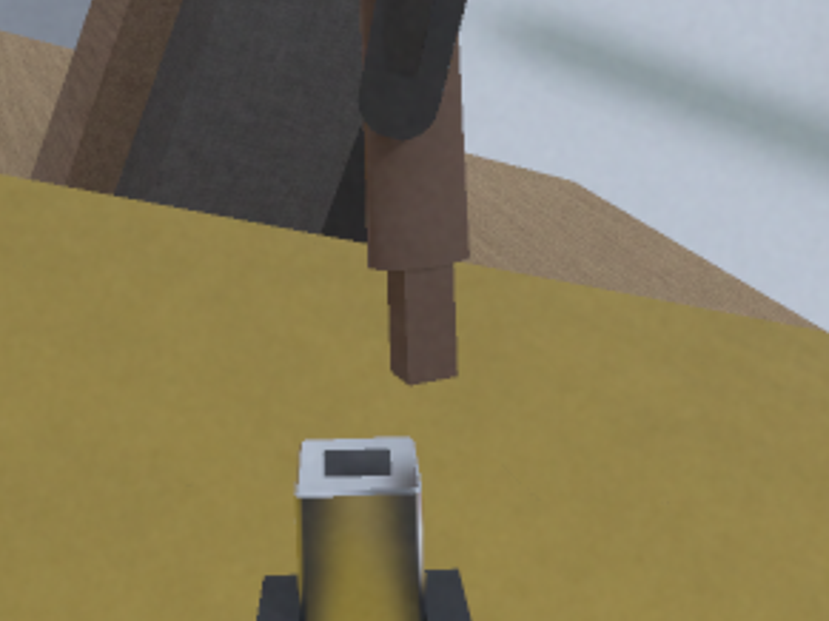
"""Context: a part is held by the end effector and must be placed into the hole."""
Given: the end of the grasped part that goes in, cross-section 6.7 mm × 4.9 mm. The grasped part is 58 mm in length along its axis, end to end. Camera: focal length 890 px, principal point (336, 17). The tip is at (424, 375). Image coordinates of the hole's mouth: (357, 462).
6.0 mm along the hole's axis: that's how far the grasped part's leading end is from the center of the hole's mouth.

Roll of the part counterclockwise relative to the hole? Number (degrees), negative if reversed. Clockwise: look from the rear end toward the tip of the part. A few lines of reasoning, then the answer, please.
Across its tip, its midline runs from (399, 379) to (448, 370)
Matched to the hole, that would run from (396, 375) to (451, 374)
So it's rolled about 22° counterclockwise
So: 22
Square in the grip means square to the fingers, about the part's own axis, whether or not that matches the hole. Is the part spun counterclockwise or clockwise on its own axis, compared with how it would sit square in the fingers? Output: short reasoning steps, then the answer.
Across its tip, its midline runs from (399, 379) to (448, 370)
Square in the fingers, that would run from (396, 374) to (451, 375)
So it's rolled about 31° counterclockwise
So: counterclockwise
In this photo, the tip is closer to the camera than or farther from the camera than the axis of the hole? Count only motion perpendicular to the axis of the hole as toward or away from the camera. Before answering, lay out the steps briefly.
Tip at (424, 375), hole at (357, 462)
Gap along the axis ≈ 6.0 mm
Pushed straight in, it lands at (425, 424)
Its miss has a component of 37.5 px farther from the camera
Scale that way ≈ 4.23 px/mm
Offset = 37.5 / 4.23 = 8.9 mm
So: farther
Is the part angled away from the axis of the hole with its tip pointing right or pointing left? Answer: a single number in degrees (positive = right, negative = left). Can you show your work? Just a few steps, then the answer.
Tip at (424, 375)
20 mm back along its center line: (417, 209)
If it were straight, that would be at (418, 211)
The difference has a component of 0.1 px left
At about 8.23 px/mm, that's 0.1 / 8.23 = 0.0 mm
Its rear end leans asin(0.0 / 20) = 0° that way
So: 0
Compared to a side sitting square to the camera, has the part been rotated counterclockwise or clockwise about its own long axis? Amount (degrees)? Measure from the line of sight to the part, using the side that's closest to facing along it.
counterclockwise, 27°
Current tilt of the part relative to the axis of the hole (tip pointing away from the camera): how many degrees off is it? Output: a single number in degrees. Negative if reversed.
-3
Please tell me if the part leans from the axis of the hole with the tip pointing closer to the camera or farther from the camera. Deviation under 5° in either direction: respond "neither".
neither
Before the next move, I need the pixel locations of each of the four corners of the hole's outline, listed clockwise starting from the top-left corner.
(323, 450), (389, 448), (392, 475), (322, 477)
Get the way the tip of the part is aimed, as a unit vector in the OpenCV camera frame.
[0.04, 1.00, -0.04]
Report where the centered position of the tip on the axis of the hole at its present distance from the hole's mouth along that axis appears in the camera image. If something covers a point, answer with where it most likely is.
(355, 409)
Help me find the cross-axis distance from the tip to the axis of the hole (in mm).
12.1 mm
